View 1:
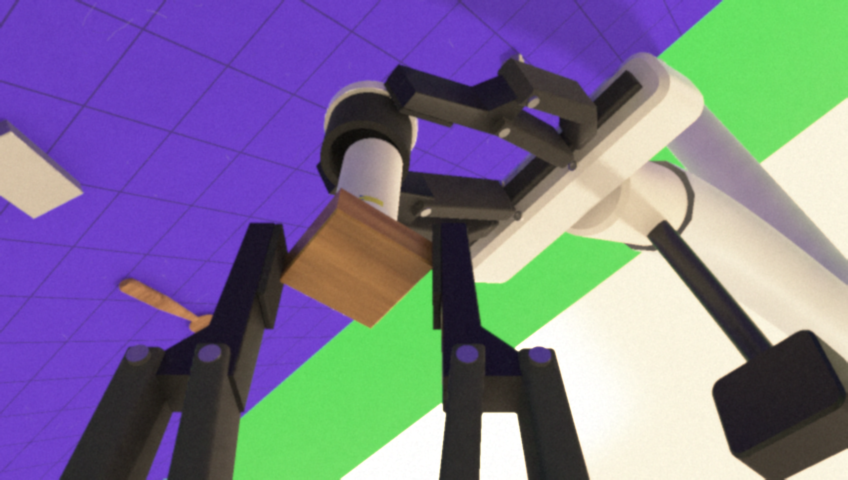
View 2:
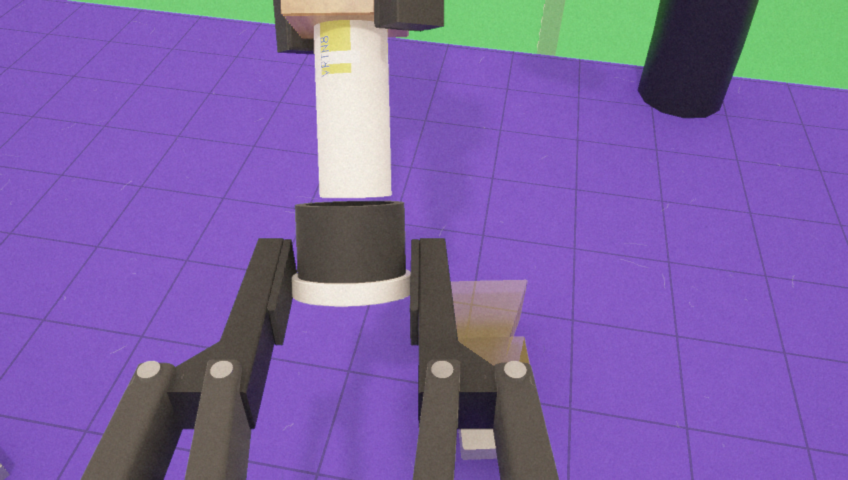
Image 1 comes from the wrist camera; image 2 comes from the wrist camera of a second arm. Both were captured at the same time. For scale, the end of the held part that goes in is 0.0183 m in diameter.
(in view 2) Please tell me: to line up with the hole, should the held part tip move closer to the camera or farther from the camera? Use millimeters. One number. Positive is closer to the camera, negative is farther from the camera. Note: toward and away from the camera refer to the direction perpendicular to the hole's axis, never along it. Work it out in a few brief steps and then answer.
View 2: tip at (355, 195), hole at (350, 203)
View 1: tip at (373, 163), hole at (364, 160)
Let g be the gap along the axis, d the offset away from view 2's camera, and s the offset to the right in view 2
s ≈ 1.5 mm
In view 2 it looks 1.9 mm out along the axis: 1.0 g + 0.06 d = 1.9
In view 1 it looks 2.7 mm across the axis (right is positive): -0.94 d + 0.34 s = 2.7
Solving: g = 2.0 mm, d = -2.3 mm
Answer: -2.3
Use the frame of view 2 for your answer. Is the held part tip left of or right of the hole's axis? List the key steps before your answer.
Tip at (355, 195), hole at (350, 203)
Gap along the axis ≈ 2.1 mm
Pushed straight in, it lands at (355, 203)
Its miss has a component of 5.9 px right
Scale that way ≈ 3.87 px/mm
Offset = 5.9 / 3.87 = 1.5 mm
Answer: right
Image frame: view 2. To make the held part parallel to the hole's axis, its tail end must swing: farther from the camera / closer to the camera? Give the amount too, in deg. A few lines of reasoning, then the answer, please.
If it were straight, the held part would be seen about 87° from end-on
It's seen about 87° from end-on
Its tail end leans 87 - 87 = 0°
Answer: 0 deg
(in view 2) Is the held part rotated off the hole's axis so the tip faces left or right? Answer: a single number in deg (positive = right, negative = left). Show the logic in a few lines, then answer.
Tip at (355, 195)
30 mm back along its center line: (352, 76)
If it were straight, that would be at (352, 76)
The difference has a component of 0.0 px left
At about 3.98 px/mm, that's 0.0 / 3.98 = 0.0 mm
Its tail end leans asin(0.0 / 30) = 0° that way
Answer: 0
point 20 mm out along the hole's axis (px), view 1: (358, 197)
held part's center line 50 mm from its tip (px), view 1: (355, 270)
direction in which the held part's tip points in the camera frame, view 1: [0.03, -0.63, 0.78]
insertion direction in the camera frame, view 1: [0.03, -0.63, 0.78]
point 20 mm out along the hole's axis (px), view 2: (347, 125)
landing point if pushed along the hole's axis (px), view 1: (373, 160)
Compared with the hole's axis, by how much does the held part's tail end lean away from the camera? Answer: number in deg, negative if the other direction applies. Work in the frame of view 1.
0
